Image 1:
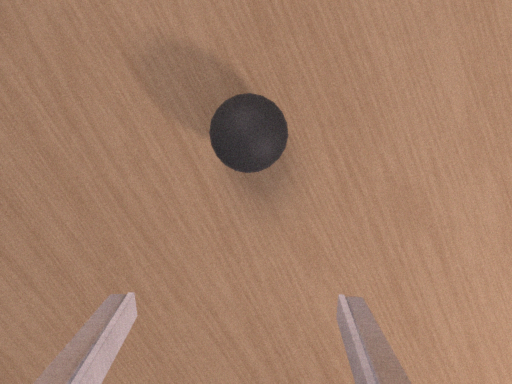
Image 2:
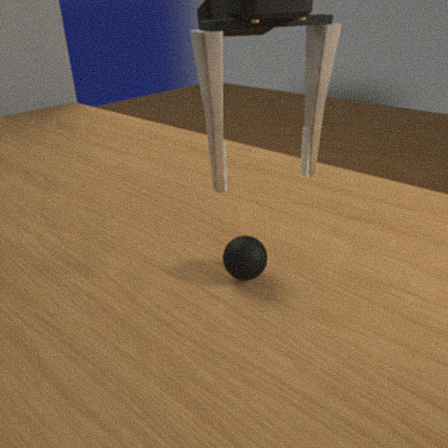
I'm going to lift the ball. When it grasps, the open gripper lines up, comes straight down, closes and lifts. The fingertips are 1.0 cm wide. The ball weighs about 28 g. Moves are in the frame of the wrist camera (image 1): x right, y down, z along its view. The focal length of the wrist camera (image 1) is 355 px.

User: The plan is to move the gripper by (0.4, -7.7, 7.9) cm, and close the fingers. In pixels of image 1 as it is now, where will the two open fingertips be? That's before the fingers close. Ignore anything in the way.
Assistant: (189, 125) and (312, 125)

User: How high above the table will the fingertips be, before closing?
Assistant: 2.1 cm

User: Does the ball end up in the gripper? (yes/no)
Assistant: yes

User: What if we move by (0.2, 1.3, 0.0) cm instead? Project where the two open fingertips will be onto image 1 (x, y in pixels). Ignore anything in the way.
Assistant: (141, 341) and (341, 344)

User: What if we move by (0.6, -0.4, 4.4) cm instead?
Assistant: (180, 265) and (328, 266)

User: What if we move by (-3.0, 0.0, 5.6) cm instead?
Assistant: (114, 269) and (252, 270)

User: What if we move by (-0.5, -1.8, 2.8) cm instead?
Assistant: (146, 240) and (309, 241)

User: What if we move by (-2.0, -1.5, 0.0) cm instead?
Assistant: (78, 262) and (278, 263)

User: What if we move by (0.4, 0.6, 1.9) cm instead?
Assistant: (162, 304) and (336, 307)

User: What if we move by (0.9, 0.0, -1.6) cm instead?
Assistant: (146, 320) and (377, 323)

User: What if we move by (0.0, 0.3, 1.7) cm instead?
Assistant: (150, 297) and (327, 299)
